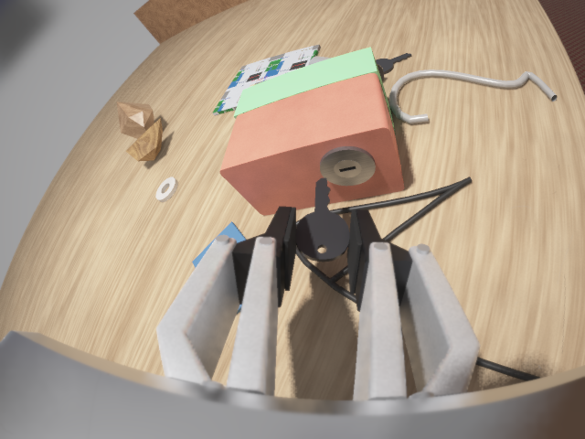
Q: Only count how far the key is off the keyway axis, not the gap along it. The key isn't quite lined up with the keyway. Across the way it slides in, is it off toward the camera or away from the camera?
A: away

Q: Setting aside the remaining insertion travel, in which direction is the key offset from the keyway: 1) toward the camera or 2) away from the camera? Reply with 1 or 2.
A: 2

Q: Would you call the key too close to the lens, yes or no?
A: No

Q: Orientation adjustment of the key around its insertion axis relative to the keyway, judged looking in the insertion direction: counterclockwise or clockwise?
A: counterclockwise

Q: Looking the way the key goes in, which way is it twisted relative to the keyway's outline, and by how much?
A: Clockwise, 22°

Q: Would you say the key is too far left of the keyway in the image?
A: Yes

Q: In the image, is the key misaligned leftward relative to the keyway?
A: Yes
